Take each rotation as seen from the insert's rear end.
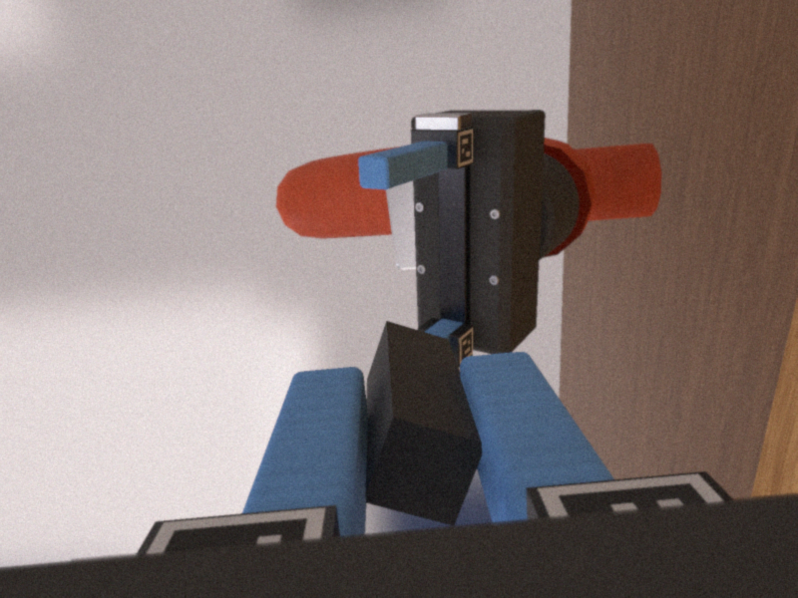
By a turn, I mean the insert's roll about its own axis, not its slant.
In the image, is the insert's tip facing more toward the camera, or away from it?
away
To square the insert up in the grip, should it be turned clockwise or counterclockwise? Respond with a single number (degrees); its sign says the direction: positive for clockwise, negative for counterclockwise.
-23
